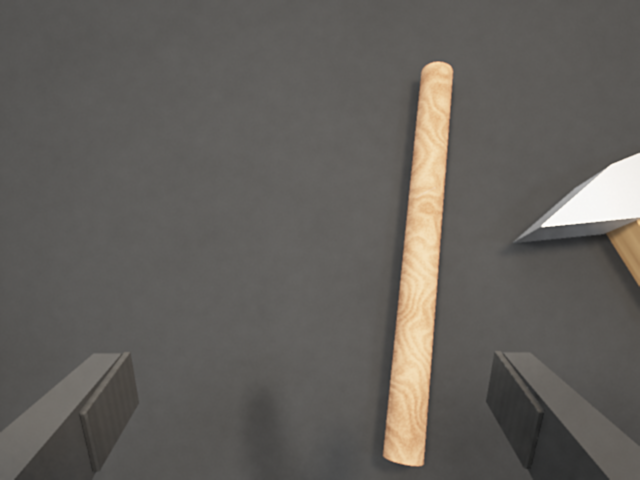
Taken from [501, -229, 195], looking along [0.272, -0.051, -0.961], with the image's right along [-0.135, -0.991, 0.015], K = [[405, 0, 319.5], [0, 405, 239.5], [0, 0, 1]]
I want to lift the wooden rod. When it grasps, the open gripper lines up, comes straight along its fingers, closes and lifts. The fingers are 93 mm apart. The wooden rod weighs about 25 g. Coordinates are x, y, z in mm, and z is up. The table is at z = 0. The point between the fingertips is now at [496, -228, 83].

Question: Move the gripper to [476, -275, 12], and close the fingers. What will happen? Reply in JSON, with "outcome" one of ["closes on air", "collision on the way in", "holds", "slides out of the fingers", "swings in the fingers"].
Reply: {"outcome": "holds"}

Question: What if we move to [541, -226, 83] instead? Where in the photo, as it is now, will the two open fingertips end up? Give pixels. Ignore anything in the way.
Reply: [125, 213] and [443, 214]

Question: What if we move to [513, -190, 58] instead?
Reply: [51, 335] and [334, 335]

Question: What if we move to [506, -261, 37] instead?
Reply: [273, 331] and [514, 331]

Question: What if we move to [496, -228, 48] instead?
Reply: [178, 372] and [447, 371]

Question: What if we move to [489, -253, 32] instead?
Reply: [259, 378] and [501, 377]

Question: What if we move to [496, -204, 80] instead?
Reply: [50, 389] and [399, 388]
